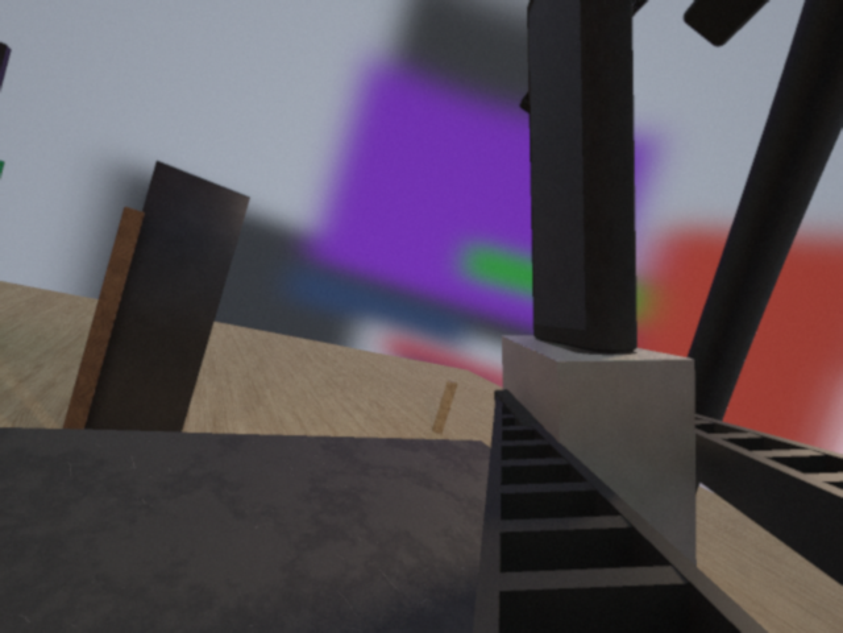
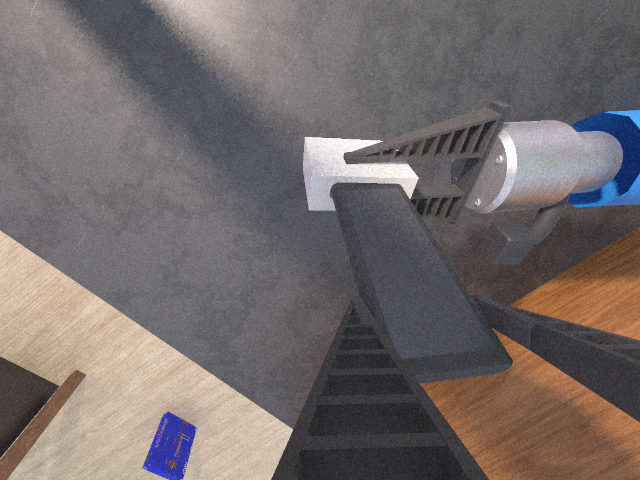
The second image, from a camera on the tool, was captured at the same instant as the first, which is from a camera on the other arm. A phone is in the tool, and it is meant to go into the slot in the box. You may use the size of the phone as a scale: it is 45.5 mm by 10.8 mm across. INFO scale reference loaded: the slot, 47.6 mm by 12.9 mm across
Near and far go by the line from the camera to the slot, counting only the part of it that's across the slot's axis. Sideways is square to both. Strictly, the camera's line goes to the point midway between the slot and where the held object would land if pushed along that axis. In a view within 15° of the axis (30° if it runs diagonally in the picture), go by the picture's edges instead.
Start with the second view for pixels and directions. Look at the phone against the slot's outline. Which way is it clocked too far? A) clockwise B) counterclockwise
B

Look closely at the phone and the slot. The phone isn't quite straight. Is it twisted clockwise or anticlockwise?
anticlockwise
